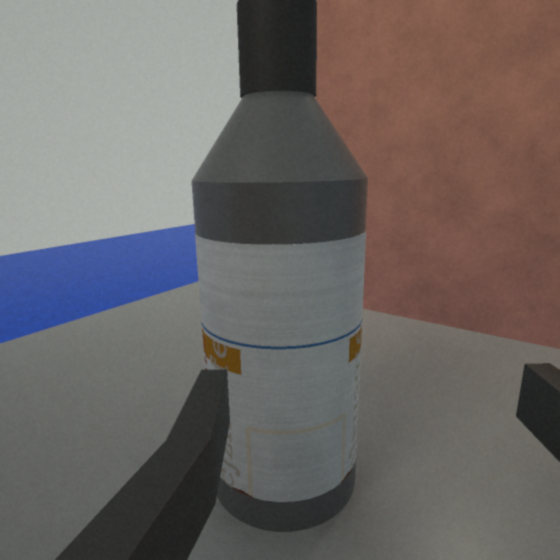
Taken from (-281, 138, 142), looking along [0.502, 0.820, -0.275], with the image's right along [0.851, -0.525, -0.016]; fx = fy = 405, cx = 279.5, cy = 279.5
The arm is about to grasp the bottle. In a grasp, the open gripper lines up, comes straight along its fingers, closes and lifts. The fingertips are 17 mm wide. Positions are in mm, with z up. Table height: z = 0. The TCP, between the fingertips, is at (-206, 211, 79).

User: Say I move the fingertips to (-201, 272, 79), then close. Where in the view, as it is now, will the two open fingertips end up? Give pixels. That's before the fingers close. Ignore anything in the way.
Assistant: (177, 323) and (377, 320)

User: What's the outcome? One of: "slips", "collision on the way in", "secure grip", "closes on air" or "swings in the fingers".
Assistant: secure grip

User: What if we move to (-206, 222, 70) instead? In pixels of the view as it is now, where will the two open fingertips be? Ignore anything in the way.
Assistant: (214, 405) and (477, 400)

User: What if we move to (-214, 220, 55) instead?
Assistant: (197, 458) and (464, 453)
